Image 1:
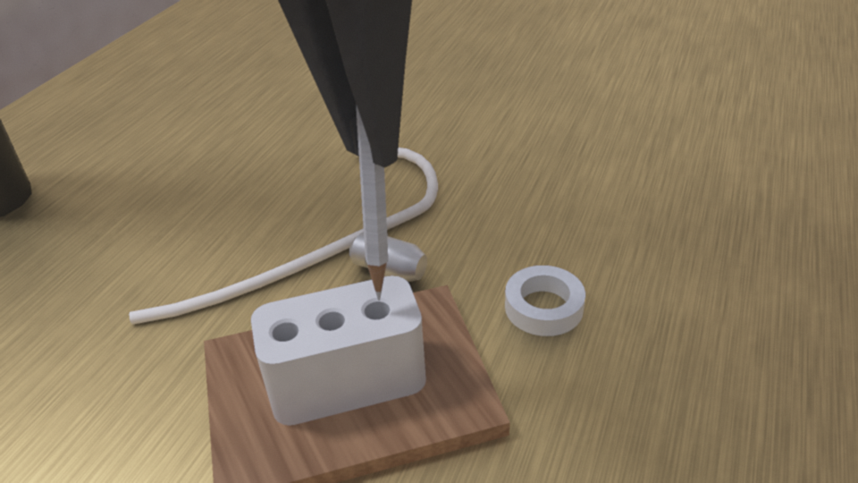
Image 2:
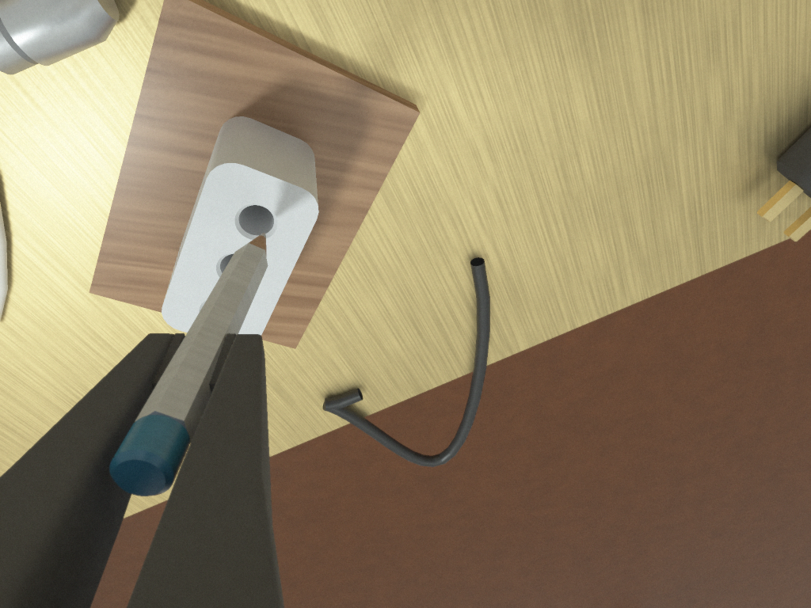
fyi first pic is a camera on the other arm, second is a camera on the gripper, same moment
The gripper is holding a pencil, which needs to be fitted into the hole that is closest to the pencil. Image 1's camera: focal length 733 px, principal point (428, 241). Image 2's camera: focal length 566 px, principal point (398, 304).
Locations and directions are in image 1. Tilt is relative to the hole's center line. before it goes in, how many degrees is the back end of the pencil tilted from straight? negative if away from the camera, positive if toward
-11.2°

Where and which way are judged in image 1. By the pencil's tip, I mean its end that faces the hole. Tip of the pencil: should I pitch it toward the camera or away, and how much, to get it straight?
Away, 11.2°

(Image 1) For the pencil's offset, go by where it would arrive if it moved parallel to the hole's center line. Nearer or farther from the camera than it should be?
nearer

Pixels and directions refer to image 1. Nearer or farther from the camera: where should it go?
farther

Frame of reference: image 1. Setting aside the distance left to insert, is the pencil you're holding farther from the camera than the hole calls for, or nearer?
Nearer

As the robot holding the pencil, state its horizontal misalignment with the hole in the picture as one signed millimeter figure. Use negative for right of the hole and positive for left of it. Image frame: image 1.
-1 mm

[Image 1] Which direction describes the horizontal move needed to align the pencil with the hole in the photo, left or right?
Left

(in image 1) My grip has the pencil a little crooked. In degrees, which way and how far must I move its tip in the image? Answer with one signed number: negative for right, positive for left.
-3.3°

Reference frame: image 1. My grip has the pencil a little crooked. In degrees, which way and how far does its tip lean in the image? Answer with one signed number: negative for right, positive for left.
3.3°

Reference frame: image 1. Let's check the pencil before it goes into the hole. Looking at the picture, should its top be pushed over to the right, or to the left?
Left
